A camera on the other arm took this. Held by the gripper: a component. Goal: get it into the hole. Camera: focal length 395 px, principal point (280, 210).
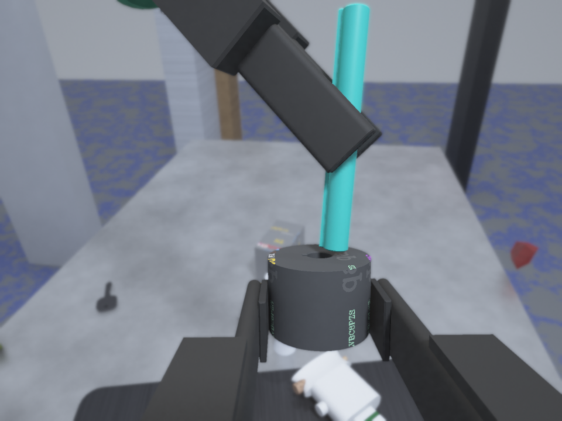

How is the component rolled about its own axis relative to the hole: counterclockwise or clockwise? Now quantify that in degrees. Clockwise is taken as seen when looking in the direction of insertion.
clockwise, 22.1°
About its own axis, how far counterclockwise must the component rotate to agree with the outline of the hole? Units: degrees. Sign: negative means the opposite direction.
22.1
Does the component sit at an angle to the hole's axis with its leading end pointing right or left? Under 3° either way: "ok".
left
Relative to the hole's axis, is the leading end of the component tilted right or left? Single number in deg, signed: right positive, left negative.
-4.3
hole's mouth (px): (319, 254)
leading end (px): (335, 249)
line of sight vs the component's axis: 76.3°
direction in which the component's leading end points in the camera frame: [-0.06, 0.99, 0.15]
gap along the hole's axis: 1.9 mm
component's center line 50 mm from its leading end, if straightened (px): (336, 108)
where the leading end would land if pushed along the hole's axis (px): (335, 254)
